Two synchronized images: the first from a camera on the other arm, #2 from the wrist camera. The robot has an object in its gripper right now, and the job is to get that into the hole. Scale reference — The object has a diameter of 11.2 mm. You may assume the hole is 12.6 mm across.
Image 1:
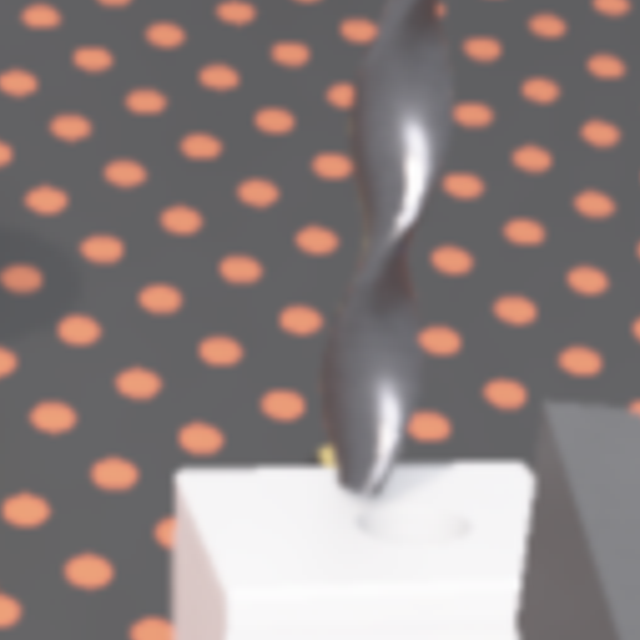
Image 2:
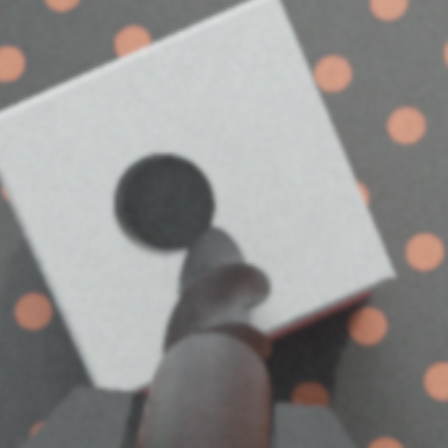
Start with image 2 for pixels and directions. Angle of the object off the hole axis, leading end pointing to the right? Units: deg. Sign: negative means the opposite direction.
+2
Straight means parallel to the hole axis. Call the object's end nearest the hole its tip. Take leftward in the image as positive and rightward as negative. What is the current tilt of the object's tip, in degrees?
-2°
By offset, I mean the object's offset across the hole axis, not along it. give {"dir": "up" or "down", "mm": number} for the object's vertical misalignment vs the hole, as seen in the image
{"dir": "down", "mm": 7.6}
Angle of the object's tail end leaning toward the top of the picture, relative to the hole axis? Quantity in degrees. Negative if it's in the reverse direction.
-10
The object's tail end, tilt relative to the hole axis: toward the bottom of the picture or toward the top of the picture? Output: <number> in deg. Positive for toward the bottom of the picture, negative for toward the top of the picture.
+10
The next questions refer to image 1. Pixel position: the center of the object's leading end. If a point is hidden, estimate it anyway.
(359, 485)
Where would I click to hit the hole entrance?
(413, 524)
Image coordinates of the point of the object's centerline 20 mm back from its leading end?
(379, 304)
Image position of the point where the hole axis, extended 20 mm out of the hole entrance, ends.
(422, 344)
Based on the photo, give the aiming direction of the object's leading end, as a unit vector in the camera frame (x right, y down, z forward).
[-0.11, 0.97, 0.21]
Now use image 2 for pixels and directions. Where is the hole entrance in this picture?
(164, 204)
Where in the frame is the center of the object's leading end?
(227, 267)
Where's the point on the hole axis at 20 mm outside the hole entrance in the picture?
(158, 205)
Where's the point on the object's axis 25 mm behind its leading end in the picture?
(220, 315)
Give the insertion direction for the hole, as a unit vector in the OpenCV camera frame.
[-0.06, -0.18, 0.98]
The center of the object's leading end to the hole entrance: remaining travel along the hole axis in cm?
0.10 cm
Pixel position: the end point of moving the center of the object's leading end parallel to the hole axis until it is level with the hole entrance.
(227, 267)
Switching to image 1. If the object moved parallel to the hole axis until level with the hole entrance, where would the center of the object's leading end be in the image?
(358, 494)
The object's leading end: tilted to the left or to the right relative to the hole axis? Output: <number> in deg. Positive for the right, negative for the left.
-4
